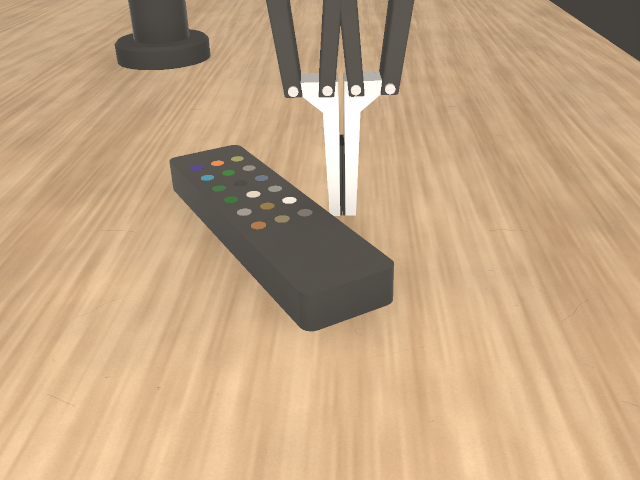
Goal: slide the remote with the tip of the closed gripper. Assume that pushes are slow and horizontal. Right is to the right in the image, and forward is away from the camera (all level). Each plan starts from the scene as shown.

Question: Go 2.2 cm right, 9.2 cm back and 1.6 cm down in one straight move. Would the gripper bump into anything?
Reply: Yes.

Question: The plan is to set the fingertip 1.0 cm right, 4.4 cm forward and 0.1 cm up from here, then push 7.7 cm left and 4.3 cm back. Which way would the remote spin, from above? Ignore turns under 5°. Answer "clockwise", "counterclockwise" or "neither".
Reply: counterclockwise

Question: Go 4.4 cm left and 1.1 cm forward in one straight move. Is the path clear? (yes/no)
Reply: no

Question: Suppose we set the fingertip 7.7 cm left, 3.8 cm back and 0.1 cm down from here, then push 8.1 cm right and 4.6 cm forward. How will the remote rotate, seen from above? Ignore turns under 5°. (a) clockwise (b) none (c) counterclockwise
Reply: c

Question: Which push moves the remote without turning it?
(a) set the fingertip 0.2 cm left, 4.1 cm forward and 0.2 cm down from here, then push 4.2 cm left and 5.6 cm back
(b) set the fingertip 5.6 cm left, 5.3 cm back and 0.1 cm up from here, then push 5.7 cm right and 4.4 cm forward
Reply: (a)

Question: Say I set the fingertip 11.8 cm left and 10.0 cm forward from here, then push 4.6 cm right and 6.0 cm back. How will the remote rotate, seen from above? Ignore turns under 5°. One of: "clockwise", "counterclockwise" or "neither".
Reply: neither

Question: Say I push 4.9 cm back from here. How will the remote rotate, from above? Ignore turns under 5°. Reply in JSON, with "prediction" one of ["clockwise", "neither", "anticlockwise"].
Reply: {"prediction": "clockwise"}

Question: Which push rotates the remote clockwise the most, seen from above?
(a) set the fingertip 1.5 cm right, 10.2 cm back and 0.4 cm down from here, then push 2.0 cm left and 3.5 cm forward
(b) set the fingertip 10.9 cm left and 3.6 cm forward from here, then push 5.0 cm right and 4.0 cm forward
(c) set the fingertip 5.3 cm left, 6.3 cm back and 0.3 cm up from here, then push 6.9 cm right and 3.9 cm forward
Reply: (b)

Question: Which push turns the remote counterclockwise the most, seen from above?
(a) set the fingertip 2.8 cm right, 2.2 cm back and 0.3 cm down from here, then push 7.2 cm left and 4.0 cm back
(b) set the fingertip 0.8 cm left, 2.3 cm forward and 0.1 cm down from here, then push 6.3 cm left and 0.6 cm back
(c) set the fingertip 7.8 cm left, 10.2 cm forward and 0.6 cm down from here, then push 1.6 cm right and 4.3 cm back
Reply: (b)
